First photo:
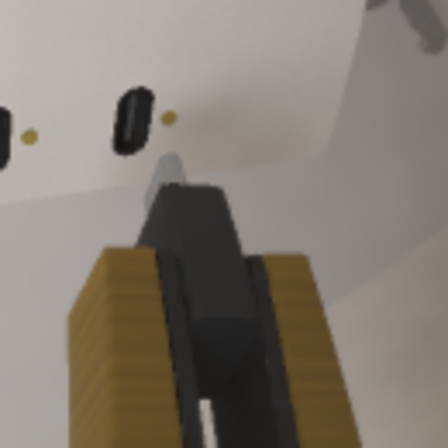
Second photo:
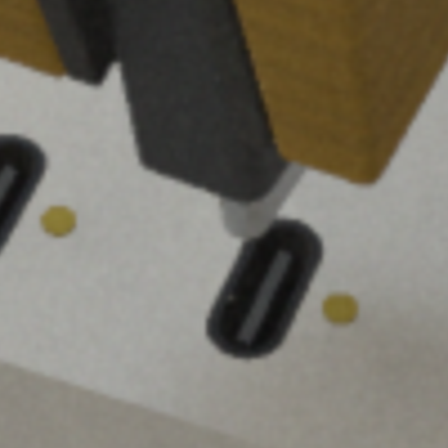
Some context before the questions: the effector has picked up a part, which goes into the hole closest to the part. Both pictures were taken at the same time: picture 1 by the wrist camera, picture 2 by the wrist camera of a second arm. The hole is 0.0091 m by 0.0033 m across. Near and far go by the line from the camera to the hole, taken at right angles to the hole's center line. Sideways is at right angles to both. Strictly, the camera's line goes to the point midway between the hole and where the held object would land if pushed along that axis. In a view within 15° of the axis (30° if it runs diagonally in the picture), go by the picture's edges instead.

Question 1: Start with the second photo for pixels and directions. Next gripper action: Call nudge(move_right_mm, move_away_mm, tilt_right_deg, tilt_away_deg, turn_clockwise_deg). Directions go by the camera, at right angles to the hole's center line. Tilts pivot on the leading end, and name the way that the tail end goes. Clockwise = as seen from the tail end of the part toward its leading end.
nudge(-0.2, 0.2, 7, 0, -8)
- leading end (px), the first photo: [161, 178]
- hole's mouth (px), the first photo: [132, 122]
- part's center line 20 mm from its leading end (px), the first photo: [199, 325]
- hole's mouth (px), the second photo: [265, 287]
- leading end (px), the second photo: [273, 184]
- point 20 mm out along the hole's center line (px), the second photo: [275, 46]
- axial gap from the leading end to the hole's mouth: 9 mm
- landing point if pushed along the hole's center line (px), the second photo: [268, 290]
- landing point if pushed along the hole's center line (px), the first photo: [134, 122]

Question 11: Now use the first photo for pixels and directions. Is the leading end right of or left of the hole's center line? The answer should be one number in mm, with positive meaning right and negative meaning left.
0
